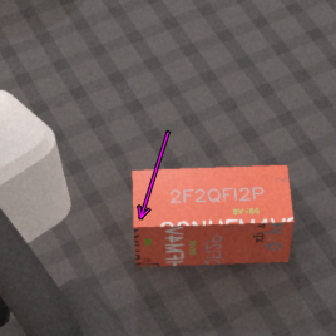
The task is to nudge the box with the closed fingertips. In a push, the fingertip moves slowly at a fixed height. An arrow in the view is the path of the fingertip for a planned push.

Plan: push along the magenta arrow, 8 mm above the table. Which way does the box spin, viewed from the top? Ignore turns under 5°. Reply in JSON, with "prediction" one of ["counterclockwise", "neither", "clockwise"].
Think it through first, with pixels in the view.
The push goes from (168, 131) to (140, 217).
In the view, it goes mostly down.
The center of mass is at (210, 216). Projected to the push's height, it's at (210, 225).
The push's line passes left of the center of mass.
Pushing down, left of the center of mass, turns it counterclockwise.
Answer: {"prediction": "counterclockwise"}
